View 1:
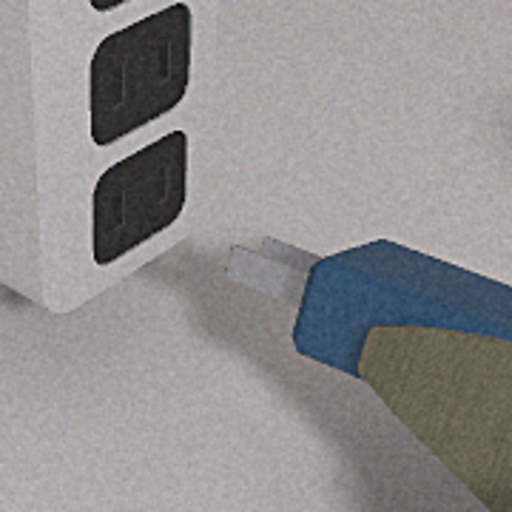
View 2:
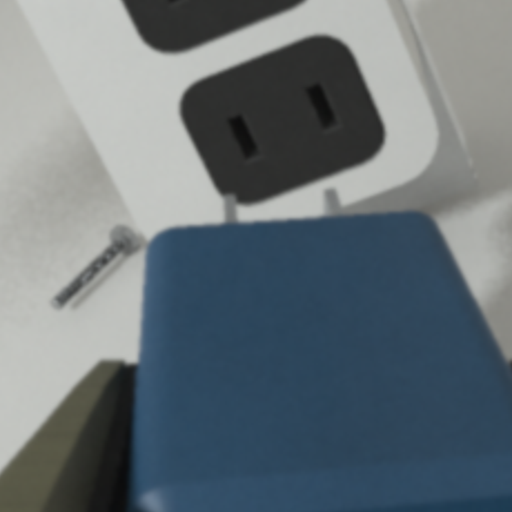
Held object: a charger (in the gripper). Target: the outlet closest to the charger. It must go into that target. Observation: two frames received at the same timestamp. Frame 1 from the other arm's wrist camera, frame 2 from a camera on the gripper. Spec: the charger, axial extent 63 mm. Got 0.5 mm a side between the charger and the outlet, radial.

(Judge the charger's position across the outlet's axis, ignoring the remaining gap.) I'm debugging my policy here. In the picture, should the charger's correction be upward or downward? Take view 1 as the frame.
Upward
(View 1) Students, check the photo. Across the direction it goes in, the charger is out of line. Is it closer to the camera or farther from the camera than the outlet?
Farther
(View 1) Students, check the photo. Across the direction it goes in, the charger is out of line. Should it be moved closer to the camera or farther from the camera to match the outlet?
Closer
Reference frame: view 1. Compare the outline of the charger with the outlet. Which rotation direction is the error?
Clockwise
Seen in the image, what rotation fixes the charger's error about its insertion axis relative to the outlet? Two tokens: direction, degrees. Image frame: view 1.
anticlockwise 22
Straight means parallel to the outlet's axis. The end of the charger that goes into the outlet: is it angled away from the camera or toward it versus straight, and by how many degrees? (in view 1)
Toward the camera, 6°
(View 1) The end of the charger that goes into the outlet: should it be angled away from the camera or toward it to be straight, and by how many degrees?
Away from the camera, 6°
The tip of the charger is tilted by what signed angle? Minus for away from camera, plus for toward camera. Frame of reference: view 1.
+6°
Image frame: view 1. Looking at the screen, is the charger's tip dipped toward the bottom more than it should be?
Yes
